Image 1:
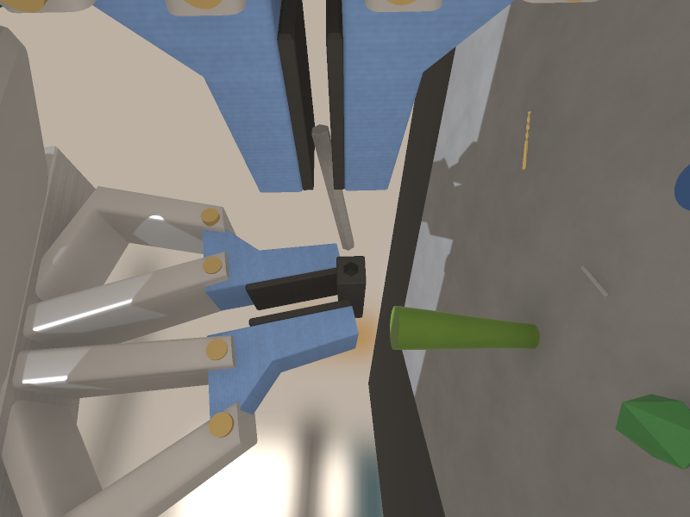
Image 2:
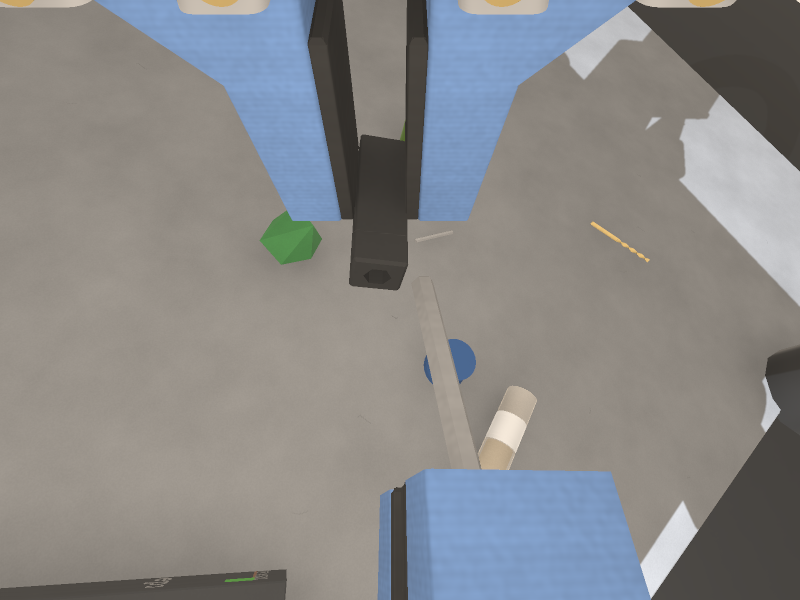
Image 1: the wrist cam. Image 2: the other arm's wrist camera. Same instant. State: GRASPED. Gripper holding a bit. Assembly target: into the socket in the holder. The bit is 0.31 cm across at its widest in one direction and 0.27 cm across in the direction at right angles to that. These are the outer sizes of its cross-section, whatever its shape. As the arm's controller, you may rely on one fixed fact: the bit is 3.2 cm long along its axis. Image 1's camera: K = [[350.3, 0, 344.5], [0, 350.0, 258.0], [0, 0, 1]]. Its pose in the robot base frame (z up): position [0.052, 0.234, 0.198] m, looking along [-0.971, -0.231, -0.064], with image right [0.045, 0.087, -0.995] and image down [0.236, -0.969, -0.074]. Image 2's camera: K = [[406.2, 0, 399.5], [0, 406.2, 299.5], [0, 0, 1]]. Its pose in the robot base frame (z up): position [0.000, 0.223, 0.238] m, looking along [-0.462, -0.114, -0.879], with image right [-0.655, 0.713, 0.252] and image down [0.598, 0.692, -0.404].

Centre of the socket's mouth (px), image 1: [351, 269]
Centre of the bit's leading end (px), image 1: [348, 245]
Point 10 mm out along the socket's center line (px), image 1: [351, 247]
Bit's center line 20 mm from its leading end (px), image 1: [332, 182]
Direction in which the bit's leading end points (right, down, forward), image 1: [0.15, 0.56, 0.81]
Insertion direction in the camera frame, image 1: [0.01, 0.47, 0.88]
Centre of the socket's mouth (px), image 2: [377, 276]
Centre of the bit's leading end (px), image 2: [421, 281]
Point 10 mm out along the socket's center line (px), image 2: [375, 346]
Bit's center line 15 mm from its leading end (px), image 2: [446, 384]
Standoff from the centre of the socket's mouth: 0.3 mm
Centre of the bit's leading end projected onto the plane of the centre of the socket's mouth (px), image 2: [421, 279]
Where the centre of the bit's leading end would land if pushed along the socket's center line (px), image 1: [348, 246]
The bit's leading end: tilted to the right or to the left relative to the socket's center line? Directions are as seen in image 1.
Right
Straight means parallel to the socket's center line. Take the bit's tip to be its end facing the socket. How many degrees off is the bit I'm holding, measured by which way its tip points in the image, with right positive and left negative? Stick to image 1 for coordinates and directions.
8°
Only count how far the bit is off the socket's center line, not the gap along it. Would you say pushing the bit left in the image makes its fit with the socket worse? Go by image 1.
Yes
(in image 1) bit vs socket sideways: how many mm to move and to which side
0.6 mm, right
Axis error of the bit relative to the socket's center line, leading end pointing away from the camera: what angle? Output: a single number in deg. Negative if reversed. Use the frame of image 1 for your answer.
-6
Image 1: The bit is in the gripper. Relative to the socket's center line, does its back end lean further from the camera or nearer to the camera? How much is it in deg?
6° further
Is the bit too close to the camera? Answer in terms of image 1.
No.
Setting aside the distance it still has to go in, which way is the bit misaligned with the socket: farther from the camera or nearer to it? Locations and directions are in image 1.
Farther
